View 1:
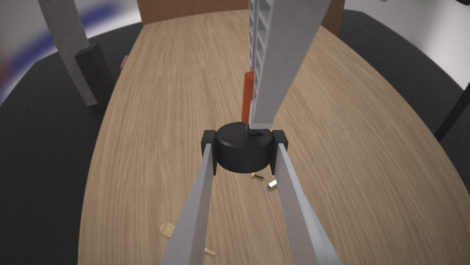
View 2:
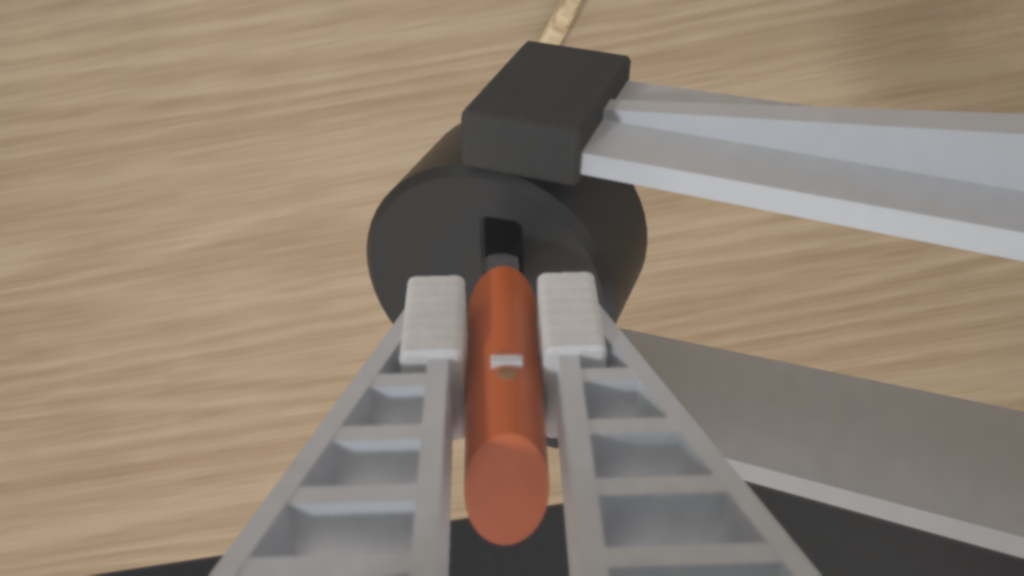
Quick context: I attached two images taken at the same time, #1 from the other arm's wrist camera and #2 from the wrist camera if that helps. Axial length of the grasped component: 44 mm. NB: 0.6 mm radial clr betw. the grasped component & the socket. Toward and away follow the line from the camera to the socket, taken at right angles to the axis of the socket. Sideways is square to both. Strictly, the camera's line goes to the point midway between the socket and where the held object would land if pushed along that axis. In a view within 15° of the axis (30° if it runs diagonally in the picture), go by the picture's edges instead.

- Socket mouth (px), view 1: (255, 134)
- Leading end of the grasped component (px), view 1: (252, 133)
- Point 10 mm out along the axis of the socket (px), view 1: (256, 119)
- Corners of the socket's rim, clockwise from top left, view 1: (247, 132), (261, 132), (263, 135), (248, 136)
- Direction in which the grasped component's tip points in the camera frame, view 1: [-0.03, 0.67, 0.74]
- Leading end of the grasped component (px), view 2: (500, 266)
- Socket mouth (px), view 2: (501, 250)
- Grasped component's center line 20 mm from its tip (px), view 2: (503, 353)
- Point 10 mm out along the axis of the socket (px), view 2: (474, 289)
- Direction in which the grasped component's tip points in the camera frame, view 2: [-0.02, -0.55, 0.84]
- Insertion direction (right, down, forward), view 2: [0.35, -0.53, 0.77]
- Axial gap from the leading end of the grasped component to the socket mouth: 0.6 mm
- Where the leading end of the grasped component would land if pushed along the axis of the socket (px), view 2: (502, 264)
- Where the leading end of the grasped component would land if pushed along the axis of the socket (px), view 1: (252, 134)

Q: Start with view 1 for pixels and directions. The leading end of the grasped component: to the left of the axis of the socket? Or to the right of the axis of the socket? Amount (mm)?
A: 2.2 mm left

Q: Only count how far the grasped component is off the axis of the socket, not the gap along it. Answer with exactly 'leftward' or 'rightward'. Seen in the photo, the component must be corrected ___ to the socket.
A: rightward

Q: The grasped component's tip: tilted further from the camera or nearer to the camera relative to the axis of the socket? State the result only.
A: Further

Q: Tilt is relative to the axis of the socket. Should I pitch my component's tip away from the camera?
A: No.

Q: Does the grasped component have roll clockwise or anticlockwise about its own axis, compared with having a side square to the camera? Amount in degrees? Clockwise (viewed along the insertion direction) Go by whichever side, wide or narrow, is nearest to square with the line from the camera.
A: Can't tell exactly from this view: somewhere between 15.0 deg clockwise and 22.0 deg anticlockwise. A closer look or another angle would help.

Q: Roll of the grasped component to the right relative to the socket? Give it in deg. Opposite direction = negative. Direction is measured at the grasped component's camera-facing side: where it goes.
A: -2.9

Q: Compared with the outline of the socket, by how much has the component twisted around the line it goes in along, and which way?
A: Clockwise, 2.9°.

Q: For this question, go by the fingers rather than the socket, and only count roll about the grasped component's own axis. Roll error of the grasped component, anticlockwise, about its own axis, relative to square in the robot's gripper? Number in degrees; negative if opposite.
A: -2.9

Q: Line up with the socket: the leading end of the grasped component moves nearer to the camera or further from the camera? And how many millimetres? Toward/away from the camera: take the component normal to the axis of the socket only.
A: 0.3 mm further
